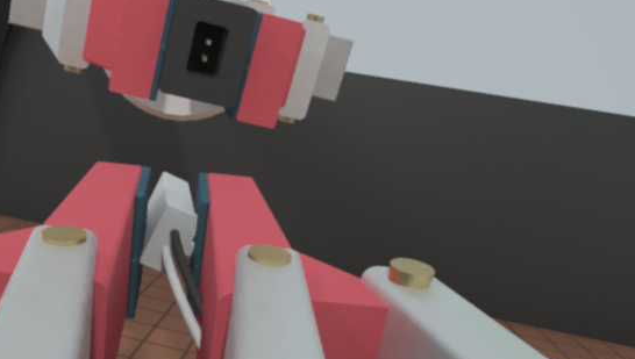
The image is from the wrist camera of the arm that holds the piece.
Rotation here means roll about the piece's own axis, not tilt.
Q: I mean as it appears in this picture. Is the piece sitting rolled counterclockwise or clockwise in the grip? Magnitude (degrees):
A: Clockwise, 21°
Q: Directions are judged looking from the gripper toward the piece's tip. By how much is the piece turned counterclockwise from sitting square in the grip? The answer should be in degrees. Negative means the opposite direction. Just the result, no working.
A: -21
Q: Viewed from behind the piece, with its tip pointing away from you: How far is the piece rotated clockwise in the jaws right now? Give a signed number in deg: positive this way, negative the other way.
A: 21
